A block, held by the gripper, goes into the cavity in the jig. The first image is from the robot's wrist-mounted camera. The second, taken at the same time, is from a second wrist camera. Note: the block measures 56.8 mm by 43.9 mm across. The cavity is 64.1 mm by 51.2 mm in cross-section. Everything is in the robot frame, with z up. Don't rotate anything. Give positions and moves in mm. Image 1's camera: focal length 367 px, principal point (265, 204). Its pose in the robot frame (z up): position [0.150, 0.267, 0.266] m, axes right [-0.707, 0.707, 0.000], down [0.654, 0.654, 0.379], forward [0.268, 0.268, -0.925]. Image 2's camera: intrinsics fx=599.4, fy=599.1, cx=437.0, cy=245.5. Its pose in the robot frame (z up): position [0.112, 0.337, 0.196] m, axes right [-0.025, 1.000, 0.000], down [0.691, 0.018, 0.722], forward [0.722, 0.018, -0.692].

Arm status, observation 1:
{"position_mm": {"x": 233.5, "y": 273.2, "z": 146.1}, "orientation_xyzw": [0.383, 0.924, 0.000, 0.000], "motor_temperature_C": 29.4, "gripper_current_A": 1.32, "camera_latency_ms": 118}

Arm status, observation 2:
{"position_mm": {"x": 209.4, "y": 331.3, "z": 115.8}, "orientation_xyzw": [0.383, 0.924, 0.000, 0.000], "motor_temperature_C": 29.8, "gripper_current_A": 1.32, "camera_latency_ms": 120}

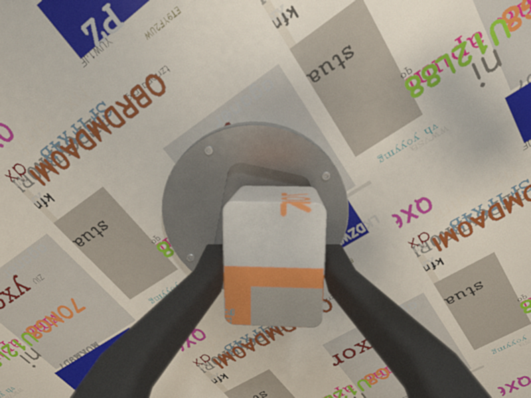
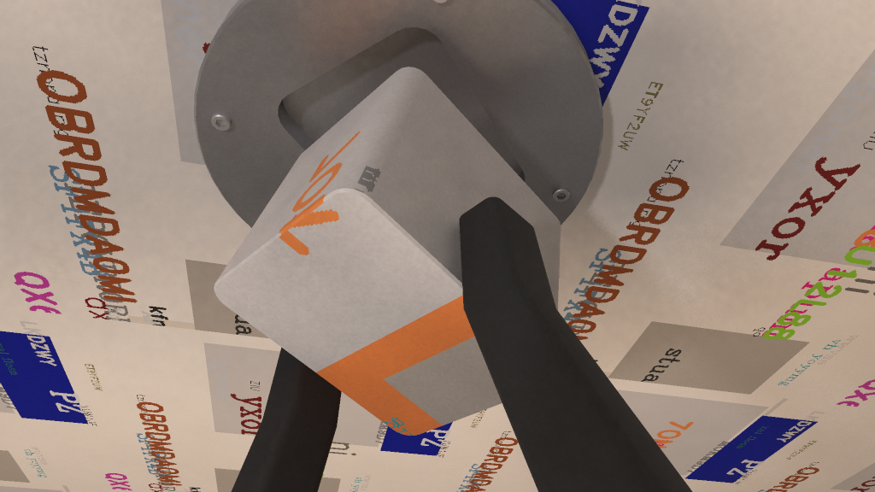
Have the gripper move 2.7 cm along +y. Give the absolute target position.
{"x": 209.4, "y": 358.3, "z": 115.8}
